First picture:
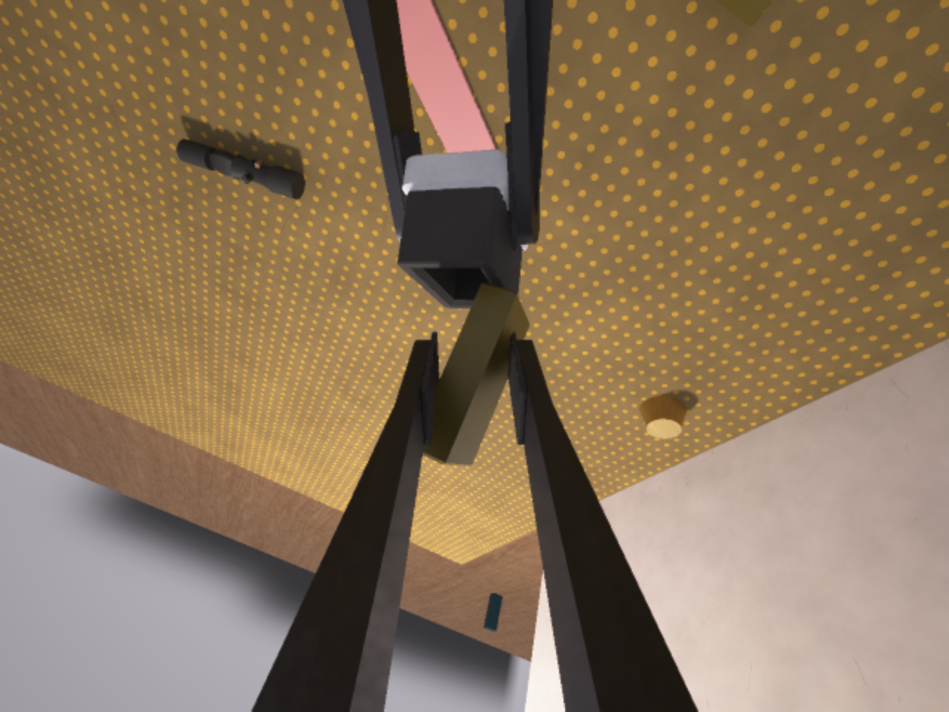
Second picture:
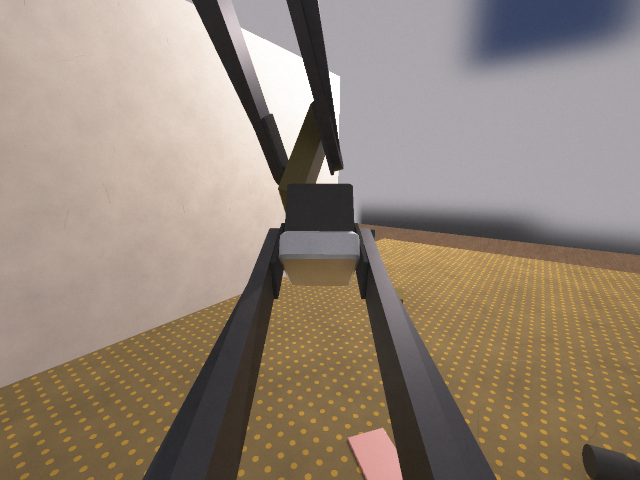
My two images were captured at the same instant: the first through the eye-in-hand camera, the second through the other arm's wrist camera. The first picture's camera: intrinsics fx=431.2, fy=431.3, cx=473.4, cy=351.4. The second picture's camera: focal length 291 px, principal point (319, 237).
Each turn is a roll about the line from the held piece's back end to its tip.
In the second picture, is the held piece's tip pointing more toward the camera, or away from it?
Toward
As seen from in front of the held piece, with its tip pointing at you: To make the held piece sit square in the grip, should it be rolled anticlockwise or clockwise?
Anticlockwise
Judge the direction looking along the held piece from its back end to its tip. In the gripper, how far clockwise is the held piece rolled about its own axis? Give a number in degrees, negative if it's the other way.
-16
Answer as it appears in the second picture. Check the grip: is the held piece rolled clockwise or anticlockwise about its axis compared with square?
Clockwise
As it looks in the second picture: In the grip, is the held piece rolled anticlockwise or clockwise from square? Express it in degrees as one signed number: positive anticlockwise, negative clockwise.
-16
